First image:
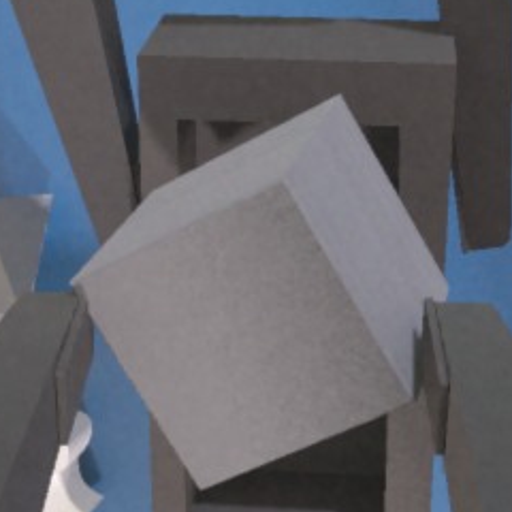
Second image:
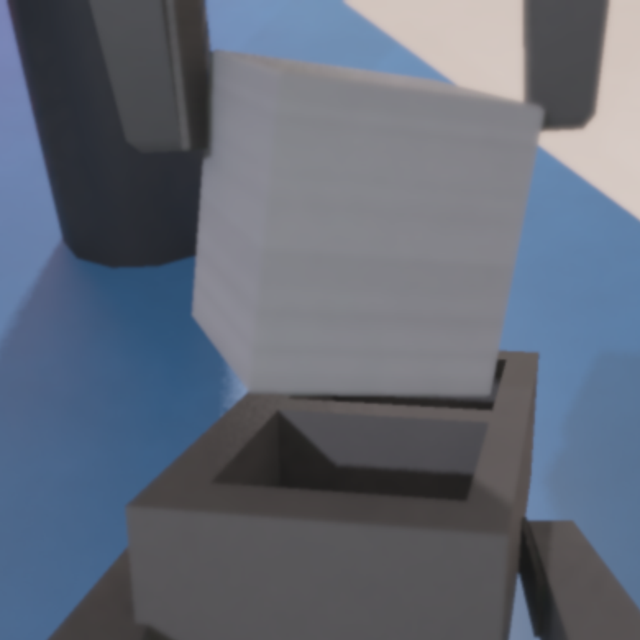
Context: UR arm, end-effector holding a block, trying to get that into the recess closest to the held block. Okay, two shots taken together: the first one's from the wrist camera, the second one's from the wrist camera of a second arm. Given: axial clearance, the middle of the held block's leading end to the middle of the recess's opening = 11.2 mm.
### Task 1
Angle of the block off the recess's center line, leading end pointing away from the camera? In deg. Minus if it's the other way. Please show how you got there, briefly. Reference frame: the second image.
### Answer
If it were straight, the block would be seen about 76° from end-on
It's seen about 74° from end-on
Its back end leans 76 - 74 = 2° towards the camera, so its leading end points away from the camera
Answer: 2
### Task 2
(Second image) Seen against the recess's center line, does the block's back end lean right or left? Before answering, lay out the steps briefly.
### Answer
Leading end at [333, 356]
20 mm back along its center line: [359, 155]
If it were straight, that would be at [331, 152]
The difference has a component of 27.8 px right
At about 10.46 px/mm, that's 27.8 / 10.46 = 2.7 mm
Its back end leans asin(2.7 / 20) = 8° that way, so its leading end points left
Answer: Right
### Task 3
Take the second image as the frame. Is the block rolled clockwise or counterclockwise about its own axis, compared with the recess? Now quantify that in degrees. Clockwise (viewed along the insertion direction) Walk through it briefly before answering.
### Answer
Across its leading end, its midline runs from [217, 353] to [439, 359]
Matched to the recess, that would run from [220, 334] to [448, 378]
So it's rolled about 31° counterclockwise
Answer: Counterclockwise, 31°
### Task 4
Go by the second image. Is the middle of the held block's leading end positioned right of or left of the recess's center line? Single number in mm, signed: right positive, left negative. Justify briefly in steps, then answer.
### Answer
Leading end at [333, 356], recess at [361, 450]
Gap along the axis ≈ 11.2 mm
Pushed straight in, it lands at [334, 459]
Its miss has a component of 27.1 px left
Scale that way ≈ 9.26 px/mm
Offset = 27.1 / 9.26 = 2.9 mm
Answer: -2.9
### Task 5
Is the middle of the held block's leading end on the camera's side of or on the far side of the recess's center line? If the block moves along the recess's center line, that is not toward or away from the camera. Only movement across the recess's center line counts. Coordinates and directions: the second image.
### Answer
Camera's side
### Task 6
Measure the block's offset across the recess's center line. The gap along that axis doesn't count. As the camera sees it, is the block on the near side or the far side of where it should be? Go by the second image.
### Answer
the near side
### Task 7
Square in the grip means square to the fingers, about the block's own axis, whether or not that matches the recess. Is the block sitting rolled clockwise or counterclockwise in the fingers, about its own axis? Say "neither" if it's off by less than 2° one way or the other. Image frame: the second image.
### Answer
Counterclockwise
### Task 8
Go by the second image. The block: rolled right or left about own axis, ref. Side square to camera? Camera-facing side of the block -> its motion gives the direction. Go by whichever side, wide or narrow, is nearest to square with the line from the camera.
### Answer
Right
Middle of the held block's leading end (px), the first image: [300, 237]
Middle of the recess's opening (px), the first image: [287, 227]
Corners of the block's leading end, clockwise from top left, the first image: [154, 189], [340, 93], [449, 285], [263, 368]
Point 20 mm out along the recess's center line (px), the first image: [272, 298]
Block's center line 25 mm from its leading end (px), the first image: [245, 333]
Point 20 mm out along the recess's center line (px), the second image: [361, 265]
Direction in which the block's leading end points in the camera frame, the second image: [-0.14, 0.90, 0.40]
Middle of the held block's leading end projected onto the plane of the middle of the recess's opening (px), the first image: [306, 200]
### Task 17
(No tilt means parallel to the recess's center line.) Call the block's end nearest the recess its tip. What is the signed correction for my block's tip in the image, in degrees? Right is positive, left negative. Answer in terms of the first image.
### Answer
-8°
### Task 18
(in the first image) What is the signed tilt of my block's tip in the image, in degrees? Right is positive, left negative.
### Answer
8°
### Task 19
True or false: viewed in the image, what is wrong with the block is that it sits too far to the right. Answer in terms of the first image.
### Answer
True
